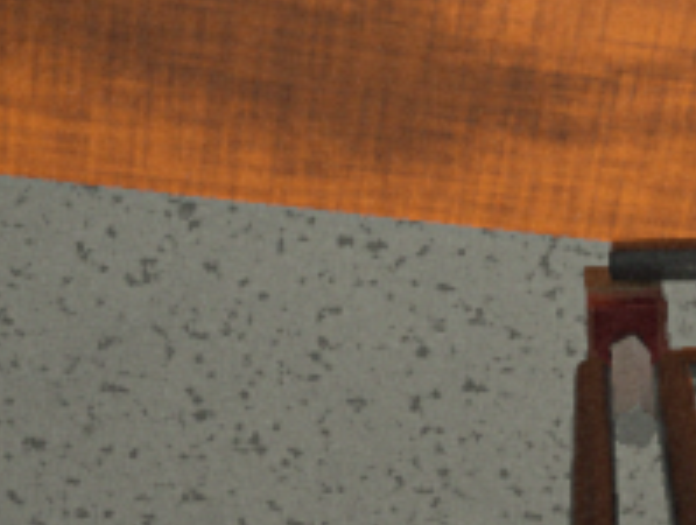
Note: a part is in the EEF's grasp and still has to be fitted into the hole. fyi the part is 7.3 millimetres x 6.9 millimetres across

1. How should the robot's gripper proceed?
Roll the part 25 degrees clockwise, as seen from its back end. Then push it straight in.
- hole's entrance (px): [628, 348]
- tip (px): [629, 354]
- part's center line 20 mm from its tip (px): [634, 411]
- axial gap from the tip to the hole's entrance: 3 mm
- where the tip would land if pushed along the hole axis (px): [628, 347]
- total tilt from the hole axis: 1 degree
